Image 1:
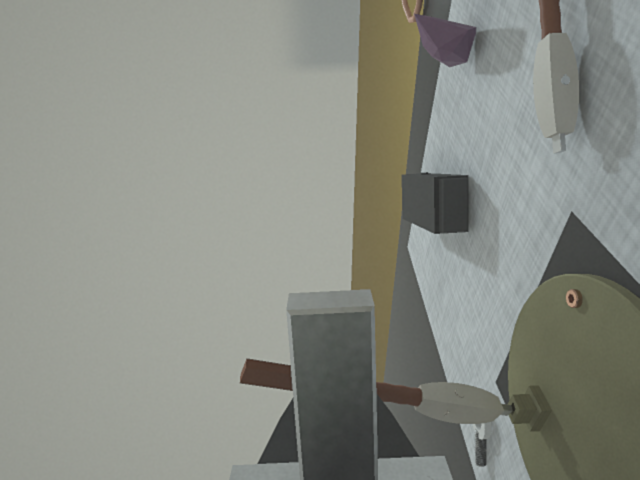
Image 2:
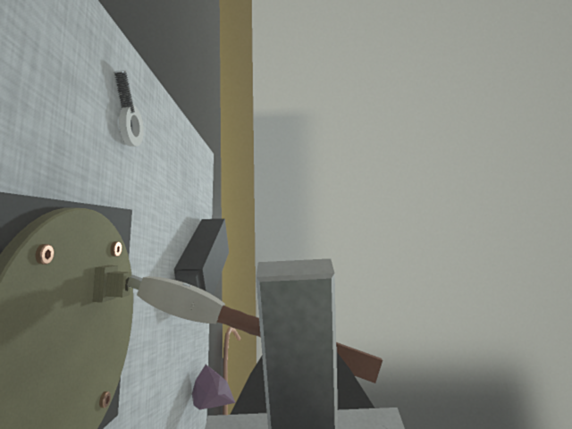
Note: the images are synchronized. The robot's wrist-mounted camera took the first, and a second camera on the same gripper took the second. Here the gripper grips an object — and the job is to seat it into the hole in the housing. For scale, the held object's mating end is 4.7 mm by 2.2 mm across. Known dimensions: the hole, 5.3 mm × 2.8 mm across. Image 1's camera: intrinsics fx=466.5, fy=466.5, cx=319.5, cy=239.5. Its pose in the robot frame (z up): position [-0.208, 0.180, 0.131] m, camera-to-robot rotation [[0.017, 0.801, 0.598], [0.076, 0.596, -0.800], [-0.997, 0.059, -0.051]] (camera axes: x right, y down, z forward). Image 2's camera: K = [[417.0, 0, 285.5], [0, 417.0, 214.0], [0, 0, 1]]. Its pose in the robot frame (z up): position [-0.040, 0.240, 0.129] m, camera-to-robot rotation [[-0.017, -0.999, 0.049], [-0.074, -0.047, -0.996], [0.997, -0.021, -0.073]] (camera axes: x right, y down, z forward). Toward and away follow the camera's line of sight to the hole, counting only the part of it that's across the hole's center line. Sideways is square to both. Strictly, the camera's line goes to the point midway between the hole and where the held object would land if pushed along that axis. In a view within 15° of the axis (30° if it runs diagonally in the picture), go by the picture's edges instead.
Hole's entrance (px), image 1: (512, 409)
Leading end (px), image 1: (508, 411)
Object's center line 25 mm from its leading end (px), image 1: (448, 401)
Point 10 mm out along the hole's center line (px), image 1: (485, 410)
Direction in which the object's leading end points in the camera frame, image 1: [0.94, 0.22, 0.25]
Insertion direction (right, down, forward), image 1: [1.00, 0.00, 0.09]
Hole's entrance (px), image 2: (126, 284)
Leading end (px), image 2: (129, 280)
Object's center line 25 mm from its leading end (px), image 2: (190, 302)
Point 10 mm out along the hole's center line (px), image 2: (152, 286)
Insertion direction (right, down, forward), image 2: [-1.00, -0.05, 0.08]
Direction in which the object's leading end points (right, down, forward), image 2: [-0.94, -0.32, 0.08]
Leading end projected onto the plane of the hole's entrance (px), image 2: (127, 280)
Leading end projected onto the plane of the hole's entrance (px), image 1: (510, 410)

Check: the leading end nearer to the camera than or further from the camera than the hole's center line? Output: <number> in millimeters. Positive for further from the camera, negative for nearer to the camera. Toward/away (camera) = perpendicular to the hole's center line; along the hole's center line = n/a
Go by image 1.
1.4

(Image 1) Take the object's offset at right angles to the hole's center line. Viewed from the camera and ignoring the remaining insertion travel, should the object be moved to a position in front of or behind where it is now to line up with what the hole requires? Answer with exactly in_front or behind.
in_front

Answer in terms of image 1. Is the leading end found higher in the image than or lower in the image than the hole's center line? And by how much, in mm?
0.5 mm lower

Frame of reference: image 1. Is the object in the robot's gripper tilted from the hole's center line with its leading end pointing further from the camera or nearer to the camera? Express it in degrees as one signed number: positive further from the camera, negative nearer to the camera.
13

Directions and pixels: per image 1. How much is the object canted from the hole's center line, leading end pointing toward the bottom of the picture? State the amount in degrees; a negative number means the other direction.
9

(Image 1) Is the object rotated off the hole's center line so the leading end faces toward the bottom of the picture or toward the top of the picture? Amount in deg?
9 deg down

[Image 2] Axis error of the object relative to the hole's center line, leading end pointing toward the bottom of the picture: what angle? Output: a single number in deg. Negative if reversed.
-15

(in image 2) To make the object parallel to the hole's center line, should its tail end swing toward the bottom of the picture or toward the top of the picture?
Up
